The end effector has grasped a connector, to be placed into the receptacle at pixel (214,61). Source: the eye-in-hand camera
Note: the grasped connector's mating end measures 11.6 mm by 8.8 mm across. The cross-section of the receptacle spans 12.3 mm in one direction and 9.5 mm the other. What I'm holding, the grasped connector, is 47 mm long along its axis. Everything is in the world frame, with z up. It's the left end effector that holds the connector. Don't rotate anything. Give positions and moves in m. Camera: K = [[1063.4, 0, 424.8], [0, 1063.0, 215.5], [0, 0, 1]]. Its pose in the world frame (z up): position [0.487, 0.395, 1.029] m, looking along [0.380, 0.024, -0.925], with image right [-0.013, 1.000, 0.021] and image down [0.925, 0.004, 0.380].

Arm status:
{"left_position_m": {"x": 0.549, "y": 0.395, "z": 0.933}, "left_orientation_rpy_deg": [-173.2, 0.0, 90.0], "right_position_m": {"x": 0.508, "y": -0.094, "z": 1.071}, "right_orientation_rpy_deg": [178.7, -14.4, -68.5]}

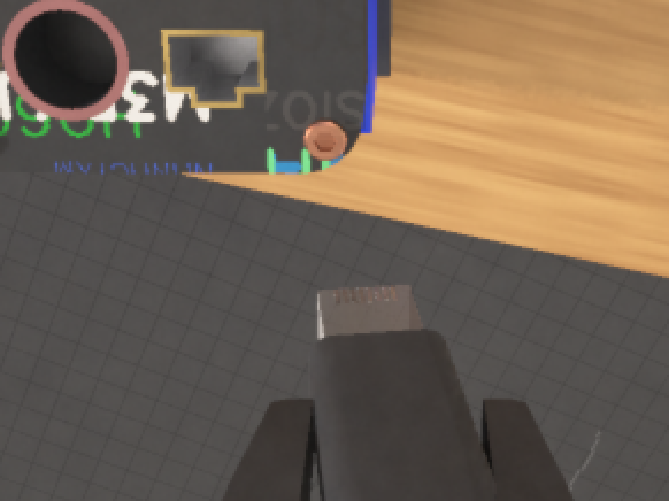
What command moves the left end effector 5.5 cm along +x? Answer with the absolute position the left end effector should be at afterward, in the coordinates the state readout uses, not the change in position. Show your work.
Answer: Now at {"x": 0.549, "y": 0.395, "z": 0.933}
Move by {"x": 0.055, "y": 0.000, "z": 0.000}
x: 0.549 + 0.055 = 0.604
y: 0.395 + 0.000 = 0.395
z: 0.933 + 0.000 = 0.933
So: {"x": 0.604, "y": 0.395, "z": 0.933}
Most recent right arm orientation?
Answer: [178.7, -14.4, -68.5]
